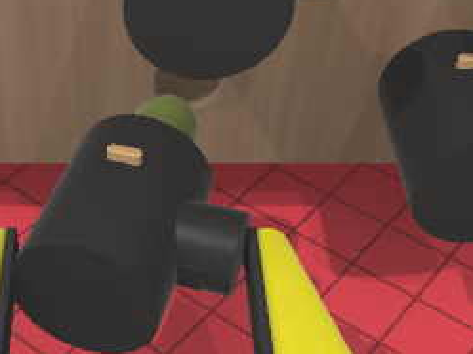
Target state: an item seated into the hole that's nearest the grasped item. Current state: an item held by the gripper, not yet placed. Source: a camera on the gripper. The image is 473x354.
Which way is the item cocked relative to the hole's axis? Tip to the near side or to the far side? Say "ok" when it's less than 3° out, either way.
ok

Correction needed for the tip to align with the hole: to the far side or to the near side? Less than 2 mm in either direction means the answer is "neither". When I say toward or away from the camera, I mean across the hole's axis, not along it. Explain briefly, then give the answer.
Tip at [172, 112], hole at [187, 83]
Gap along the axis ≈ 8.9 mm
Pushed straight in, it lands at [170, 80]
Its miss has a component of 3.6 px to the near side
Scale that way ≈ 4.7 px/mm
Offset = 3.6 / 4.7 = 0.8 mm
So: neither

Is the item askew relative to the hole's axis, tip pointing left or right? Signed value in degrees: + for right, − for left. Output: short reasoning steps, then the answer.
Tip at [172, 112]
30 mm back along its center line: [114, 235]
If it were straight, that would be at [178, 242]
The difference has a component of 63.8 px left
At about 6.9 px/mm, that's 63.8 / 6.9 = 9.2 mm
Its tail end leans asin(9.2 / 30) = 18° that way, so its tip points right
So: 18

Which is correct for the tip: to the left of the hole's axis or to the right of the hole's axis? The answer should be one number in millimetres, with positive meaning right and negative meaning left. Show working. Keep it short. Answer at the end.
Tip at [172, 112], hole at [187, 83]
Gap along the axis ≈ 8.9 mm
Pushed straight in, it lands at [170, 80]
Its miss has a component of 16.7 px left
Scale that way ≈ 5.77 px/mm
Offset = 16.7 / 5.77 = 2.9 mm
So: -2.9
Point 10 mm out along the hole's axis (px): [190, 119]
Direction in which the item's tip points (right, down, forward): [0.31, -0.70, 0.65]
